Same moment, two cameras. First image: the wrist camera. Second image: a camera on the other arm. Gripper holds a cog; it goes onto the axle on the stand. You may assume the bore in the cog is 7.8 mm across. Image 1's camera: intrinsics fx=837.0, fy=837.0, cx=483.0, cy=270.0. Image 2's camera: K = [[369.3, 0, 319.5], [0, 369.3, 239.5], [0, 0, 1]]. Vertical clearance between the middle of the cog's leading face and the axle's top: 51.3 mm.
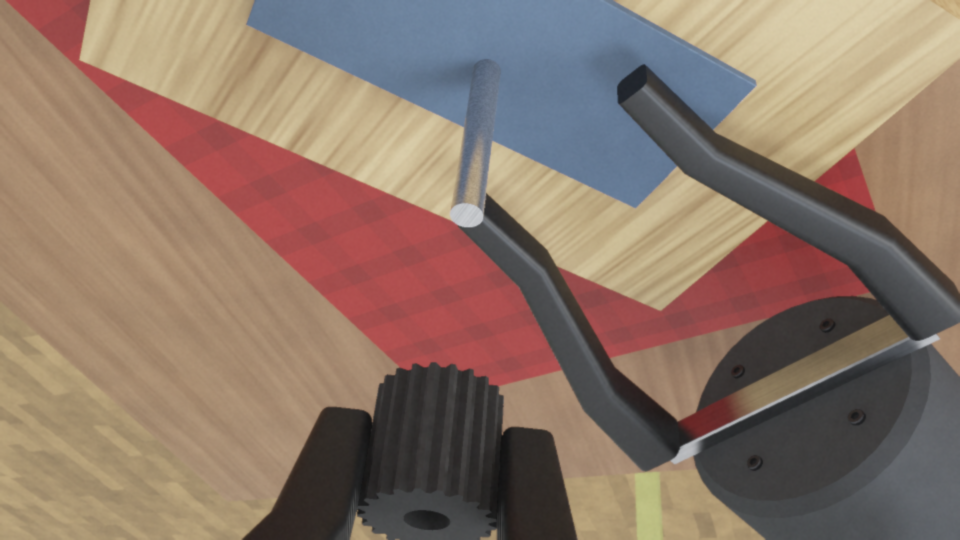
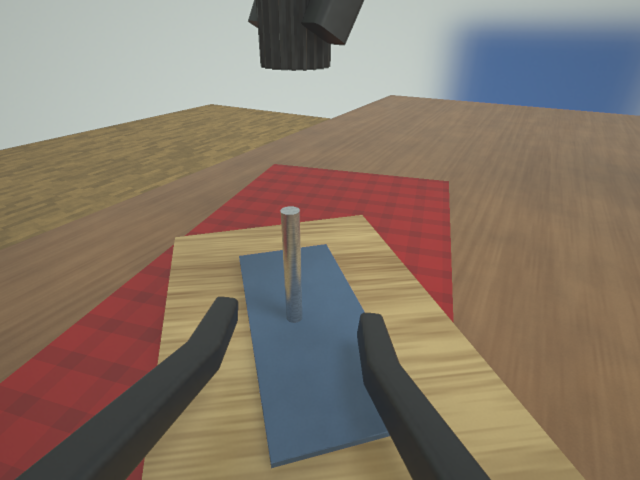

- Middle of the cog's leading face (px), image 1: (440, 397)
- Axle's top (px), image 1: (466, 215)
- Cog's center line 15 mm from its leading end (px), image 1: (432, 473)
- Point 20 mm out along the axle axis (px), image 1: (457, 282)
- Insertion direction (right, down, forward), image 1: [0.09, -0.75, 0.66]
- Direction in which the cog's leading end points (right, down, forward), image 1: [0.07, -0.76, 0.65]
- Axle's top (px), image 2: (290, 210)
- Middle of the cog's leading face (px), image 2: (295, 66)
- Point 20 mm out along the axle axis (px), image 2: (288, 161)
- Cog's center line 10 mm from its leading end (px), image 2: (294, 31)
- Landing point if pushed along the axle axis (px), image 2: (299, 207)
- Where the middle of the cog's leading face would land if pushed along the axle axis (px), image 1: (468, 201)

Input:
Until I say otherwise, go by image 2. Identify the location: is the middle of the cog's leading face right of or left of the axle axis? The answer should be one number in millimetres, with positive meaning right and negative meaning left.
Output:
3.7

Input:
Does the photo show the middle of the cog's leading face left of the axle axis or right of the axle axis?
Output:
Right

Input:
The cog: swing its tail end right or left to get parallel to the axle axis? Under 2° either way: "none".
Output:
none

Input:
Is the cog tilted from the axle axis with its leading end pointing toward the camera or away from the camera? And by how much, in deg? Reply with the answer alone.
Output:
1° away

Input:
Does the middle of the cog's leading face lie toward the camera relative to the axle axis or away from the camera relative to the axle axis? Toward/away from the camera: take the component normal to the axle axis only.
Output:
Away

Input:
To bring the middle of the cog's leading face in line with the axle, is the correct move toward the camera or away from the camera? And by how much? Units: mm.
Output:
2.3 mm toward

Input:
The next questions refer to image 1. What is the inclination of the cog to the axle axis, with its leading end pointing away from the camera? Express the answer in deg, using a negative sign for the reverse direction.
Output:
-1
